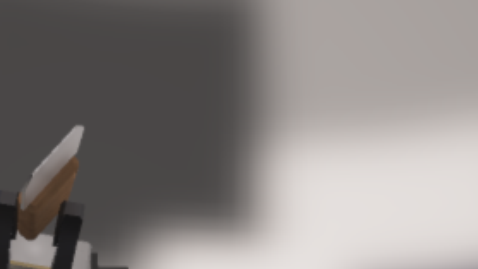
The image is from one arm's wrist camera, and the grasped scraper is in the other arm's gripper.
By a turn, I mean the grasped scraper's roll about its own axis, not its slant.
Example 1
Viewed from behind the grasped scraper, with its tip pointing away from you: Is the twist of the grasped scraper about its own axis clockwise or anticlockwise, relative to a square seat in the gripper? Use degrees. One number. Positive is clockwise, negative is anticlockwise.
-32
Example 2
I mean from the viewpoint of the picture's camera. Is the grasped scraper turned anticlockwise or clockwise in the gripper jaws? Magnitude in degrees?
32° clockwise
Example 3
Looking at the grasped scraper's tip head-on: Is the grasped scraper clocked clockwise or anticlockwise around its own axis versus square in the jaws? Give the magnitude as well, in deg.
32° clockwise
